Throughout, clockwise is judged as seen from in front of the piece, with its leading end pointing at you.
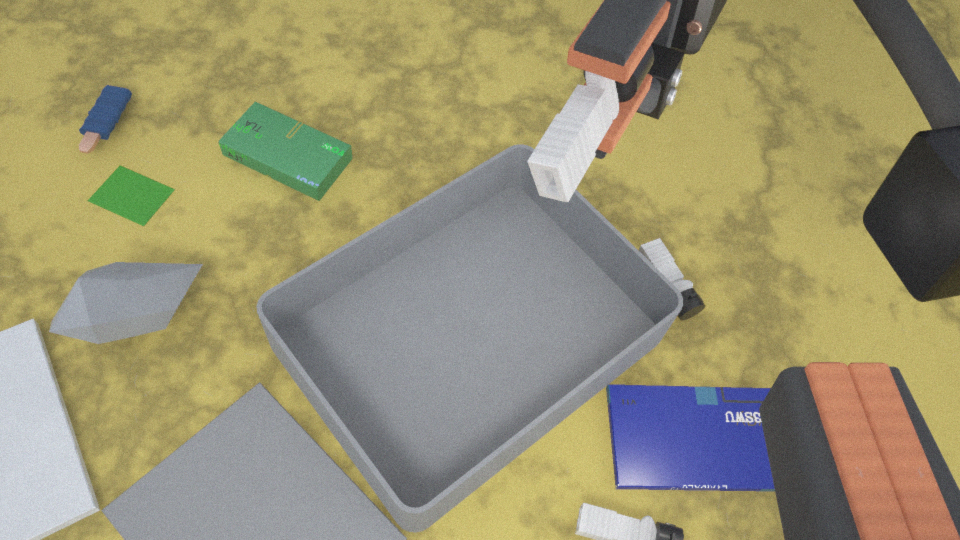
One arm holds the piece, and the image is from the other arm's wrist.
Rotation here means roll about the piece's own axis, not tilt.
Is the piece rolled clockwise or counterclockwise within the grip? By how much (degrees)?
14.9° counterclockwise
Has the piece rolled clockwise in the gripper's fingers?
no
